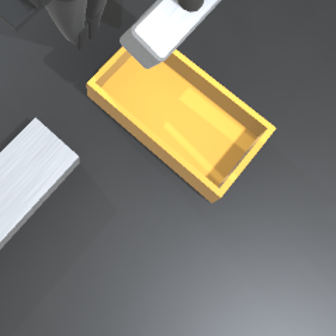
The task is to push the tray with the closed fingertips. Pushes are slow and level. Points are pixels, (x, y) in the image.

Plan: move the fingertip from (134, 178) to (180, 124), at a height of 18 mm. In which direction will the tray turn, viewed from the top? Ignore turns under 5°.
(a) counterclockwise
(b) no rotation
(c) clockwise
a
